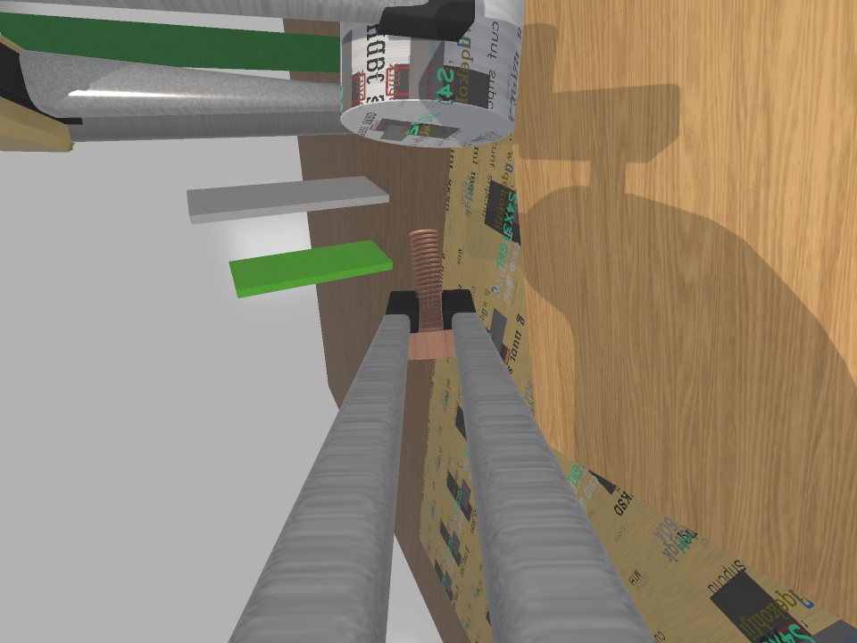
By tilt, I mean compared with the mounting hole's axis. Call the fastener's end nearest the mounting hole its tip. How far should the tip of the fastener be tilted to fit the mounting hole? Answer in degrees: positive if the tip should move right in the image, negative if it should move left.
+8°
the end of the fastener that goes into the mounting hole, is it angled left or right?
left
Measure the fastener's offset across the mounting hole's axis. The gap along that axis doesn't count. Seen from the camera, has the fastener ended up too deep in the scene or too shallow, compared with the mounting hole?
Too deep
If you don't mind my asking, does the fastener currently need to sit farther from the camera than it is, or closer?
closer
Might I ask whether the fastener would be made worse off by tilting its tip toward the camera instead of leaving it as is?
No
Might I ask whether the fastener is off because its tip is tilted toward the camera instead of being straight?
No
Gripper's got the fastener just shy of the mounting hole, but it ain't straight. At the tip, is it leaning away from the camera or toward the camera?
Away
